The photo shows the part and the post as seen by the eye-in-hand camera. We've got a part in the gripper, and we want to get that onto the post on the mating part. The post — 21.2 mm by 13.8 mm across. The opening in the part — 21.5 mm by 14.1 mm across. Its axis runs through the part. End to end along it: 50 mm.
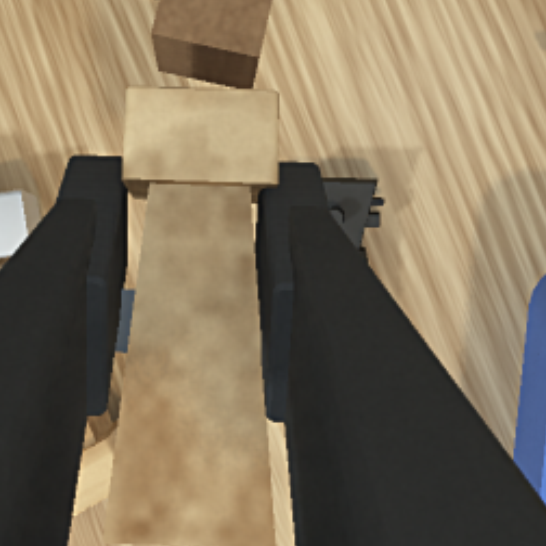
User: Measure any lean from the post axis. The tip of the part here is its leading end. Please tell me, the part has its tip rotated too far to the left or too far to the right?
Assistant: Too far to the left.
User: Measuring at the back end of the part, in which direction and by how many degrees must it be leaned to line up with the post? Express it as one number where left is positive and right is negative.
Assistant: +11°
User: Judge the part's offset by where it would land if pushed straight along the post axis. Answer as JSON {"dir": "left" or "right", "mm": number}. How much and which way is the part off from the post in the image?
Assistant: {"dir": "right", "mm": 1}
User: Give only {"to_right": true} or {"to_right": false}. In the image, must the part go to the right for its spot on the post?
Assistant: {"to_right": false}
